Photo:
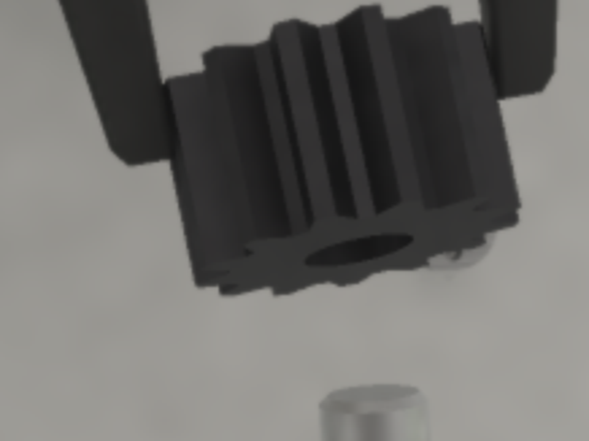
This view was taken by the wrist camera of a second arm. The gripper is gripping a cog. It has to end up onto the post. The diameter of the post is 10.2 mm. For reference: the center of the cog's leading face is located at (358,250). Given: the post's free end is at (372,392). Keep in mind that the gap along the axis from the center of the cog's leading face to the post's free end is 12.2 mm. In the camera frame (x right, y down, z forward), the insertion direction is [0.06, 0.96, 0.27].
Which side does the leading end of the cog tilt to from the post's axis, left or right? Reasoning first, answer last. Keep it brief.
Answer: Leading end at (358,250)
10 mm back along its center line: (336,146)
If it were straight, that would be at (351,140)
The difference has a component of 15.7 px left
At about 10.82 px/mm, that's 15.7 / 10.82 = 1.5 mm
Its tail end leans asin(1.5 / 10) = 9° that way, so its leading end points right
Answer: Right

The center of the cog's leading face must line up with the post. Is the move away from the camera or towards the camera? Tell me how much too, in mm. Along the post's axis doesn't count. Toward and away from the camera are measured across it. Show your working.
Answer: Leading end at (358,250), post at (372,392)
Gap along the axis ≈ 12.2 mm
Pushed straight on, it lands at (366,380)
Its miss has a component of 12.9 px away from the camera
Scale that way ≈ 1.89 px/mm
Offset = 12.9 / 1.89 = 6.8 mm
Answer: 6.8 mm towards

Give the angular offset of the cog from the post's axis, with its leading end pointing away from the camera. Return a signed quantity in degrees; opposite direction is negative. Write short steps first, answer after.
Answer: If it were straight, the cog would be seen about 84° from end-on
It's seen about 102° from end-on
Its tail end leans 102 - 84 = 18° away from the camera, so its leading end points towards the camera
Answer: -18

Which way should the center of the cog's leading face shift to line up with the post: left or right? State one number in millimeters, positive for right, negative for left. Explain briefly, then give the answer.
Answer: Leading end at (358,250), post at (372,392)
Gap along the axis ≈ 12.2 mm
Pushed straight on, it lands at (366,380)
Its miss has a component of 5.5 px left
Scale that way ≈ 10.74 px/mm
Offset = 5.5 / 10.74 = 0.5 mm
Answer: 0.5

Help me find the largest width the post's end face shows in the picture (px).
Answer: 92

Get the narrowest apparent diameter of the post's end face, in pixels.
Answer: 16

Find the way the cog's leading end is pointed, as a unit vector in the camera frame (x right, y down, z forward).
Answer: [0.20, 0.98, -0.04]

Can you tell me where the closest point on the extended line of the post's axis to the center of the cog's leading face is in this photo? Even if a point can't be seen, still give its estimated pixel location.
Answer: (364,257)
